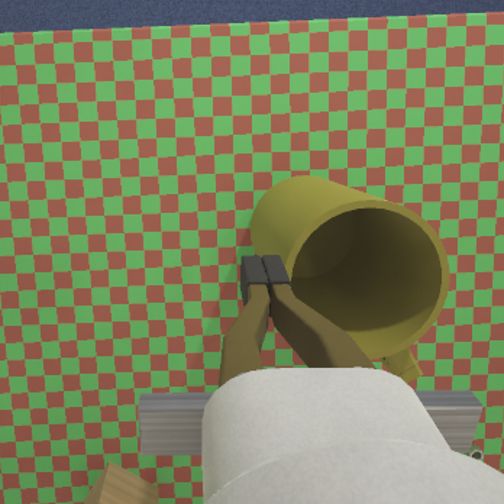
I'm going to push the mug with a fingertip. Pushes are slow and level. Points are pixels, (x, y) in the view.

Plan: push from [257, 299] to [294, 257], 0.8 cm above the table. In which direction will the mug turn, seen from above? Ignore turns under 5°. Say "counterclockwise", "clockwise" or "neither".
neither
